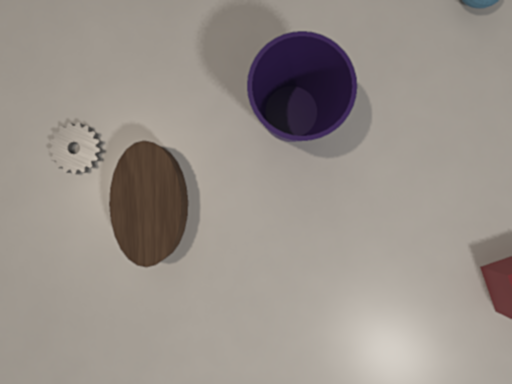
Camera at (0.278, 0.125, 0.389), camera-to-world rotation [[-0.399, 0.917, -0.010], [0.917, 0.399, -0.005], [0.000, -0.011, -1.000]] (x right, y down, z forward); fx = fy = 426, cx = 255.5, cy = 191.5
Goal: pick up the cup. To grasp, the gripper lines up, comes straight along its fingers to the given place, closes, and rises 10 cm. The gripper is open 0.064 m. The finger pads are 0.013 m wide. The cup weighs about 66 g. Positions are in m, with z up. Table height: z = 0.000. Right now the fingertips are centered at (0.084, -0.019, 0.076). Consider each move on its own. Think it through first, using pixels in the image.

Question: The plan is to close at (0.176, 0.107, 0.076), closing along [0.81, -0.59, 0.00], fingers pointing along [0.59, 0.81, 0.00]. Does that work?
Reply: Open fingertips: (250, 81) and (325, 37)
Their height above the table: 0.076 m
Way in: clear.
The fingers overlap it by 0.011 m from their tips.
They meet a corner or a slope.
That's too steep for friction to hold.
Answer: No

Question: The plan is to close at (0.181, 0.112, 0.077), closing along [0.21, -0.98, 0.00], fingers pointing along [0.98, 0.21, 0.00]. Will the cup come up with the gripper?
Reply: Open fingertips: (249, 59) and (335, 76)
Their height above the table: 0.077 m
Way in: a finger hits the cup at (340, 59).
Answer: No.
